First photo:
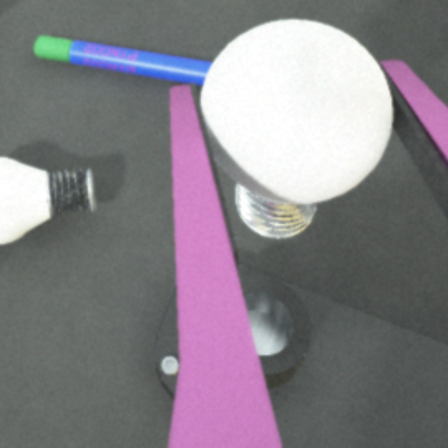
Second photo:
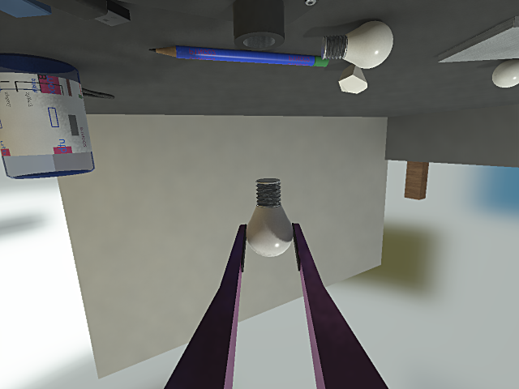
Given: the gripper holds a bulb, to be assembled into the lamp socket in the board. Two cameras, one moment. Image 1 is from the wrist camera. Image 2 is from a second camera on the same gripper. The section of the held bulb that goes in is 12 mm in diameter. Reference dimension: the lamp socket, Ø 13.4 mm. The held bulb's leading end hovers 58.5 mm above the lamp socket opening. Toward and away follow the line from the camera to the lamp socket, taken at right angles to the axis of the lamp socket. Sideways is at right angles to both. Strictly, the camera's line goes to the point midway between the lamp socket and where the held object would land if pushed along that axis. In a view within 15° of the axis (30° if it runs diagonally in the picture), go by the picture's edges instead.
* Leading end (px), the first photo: (274, 204)
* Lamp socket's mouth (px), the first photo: (260, 323)
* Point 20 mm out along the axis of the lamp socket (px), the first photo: (267, 290)
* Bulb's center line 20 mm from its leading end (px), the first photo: (287, 136)
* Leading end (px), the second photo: (268, 180)
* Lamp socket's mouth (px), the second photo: (259, 42)
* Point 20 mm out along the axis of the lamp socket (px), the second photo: (261, 92)
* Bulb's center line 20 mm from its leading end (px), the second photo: (269, 220)
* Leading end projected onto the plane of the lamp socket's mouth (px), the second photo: (264, 42)
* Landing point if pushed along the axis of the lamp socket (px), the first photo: (251, 323)
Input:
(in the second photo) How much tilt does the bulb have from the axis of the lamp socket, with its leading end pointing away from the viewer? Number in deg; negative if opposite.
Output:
0
